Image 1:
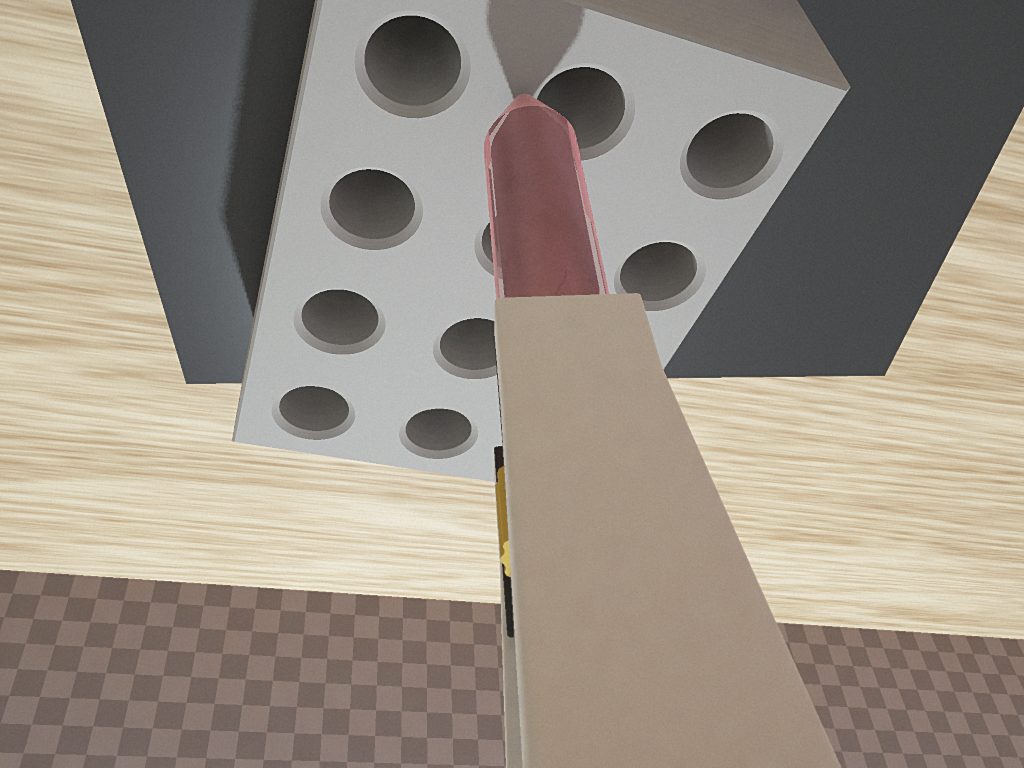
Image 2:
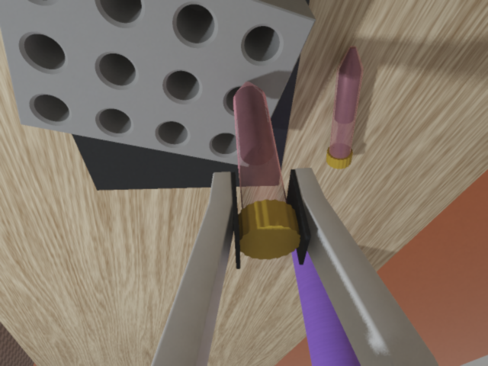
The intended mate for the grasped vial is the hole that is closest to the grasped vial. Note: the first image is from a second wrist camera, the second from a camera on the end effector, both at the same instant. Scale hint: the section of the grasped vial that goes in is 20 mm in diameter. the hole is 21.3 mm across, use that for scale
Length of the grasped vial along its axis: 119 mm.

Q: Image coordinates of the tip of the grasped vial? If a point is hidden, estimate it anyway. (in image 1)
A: [523, 103]
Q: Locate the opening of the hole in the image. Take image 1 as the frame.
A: [580, 114]
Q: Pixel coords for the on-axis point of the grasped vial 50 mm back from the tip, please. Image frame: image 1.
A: [544, 242]
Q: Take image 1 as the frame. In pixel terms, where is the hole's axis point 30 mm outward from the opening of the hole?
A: [597, 190]
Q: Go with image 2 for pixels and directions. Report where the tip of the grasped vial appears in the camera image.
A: [247, 84]
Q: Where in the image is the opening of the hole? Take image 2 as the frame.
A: [241, 101]
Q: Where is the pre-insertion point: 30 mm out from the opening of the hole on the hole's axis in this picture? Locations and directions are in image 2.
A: [244, 129]
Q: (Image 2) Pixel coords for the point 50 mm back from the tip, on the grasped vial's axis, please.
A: [254, 134]
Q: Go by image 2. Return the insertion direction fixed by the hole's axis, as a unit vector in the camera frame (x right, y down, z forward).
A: [-0.07, -0.73, 0.68]
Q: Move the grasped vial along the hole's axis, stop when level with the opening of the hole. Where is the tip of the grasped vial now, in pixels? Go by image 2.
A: [247, 83]
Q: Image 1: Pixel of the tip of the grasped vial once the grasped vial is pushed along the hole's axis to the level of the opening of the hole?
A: [523, 100]
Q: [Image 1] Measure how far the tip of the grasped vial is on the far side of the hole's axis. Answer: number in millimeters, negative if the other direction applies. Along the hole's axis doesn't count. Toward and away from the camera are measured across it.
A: -6.5
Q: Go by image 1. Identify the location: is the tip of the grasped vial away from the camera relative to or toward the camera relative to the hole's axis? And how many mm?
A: toward, 6.5 mm
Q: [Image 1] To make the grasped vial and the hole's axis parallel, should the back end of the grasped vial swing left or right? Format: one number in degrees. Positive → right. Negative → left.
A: 0
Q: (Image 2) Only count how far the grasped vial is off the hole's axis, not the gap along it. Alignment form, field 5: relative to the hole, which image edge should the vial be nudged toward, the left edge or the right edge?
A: Left edge
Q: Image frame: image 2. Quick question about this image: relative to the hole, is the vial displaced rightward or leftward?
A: It's displaced rightward.
